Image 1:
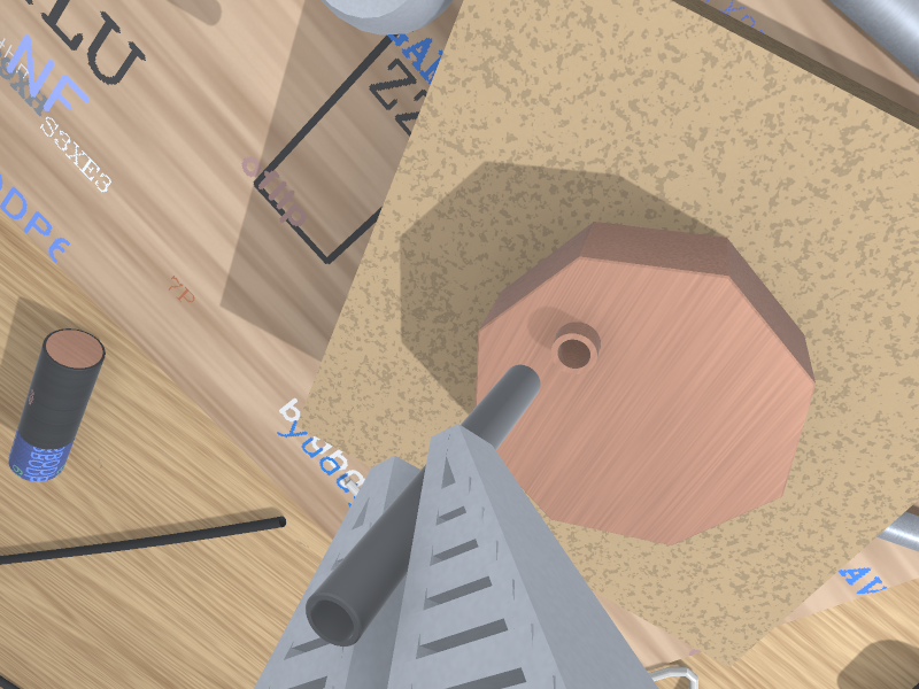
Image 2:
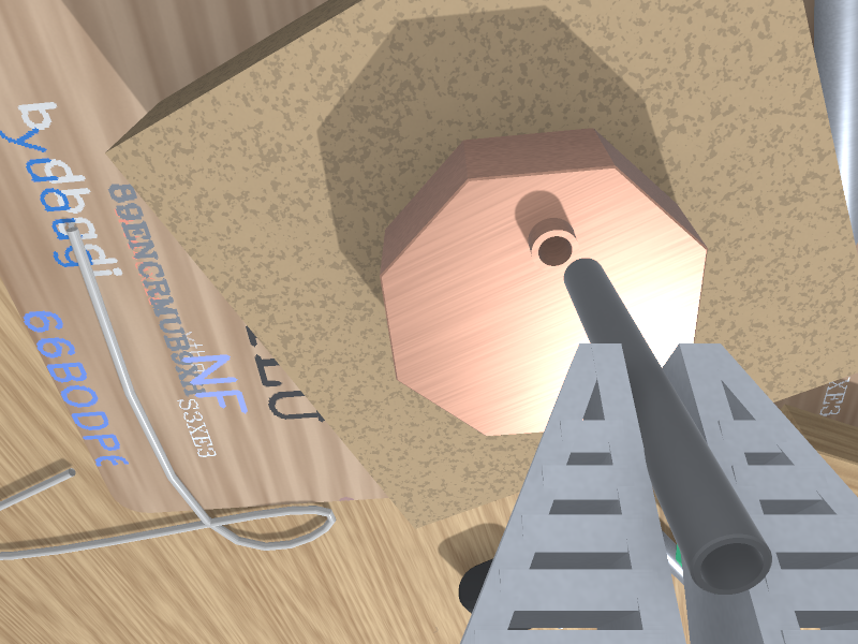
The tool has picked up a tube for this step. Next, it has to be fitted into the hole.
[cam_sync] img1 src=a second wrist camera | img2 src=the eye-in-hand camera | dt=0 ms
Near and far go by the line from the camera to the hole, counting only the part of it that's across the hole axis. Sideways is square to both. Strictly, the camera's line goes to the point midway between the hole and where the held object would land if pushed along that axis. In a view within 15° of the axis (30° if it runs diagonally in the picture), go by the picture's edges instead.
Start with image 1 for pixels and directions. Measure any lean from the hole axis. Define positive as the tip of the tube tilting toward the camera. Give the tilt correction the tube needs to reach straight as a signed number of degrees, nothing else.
5
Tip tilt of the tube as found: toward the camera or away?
As found, the tip is tilted 5° away from the camera.
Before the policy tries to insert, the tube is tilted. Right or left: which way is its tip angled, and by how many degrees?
Right, 7 degrees
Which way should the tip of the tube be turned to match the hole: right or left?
Left
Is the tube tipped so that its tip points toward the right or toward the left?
Its tip points toward the right.
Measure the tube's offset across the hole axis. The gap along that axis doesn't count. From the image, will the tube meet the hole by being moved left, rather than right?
No
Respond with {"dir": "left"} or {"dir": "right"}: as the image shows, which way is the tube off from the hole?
{"dir": "left"}
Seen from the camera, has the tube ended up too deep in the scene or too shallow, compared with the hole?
Too shallow
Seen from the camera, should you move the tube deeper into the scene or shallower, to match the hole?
Deeper
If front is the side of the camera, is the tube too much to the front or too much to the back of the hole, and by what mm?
Too much to the front, 6 mm.
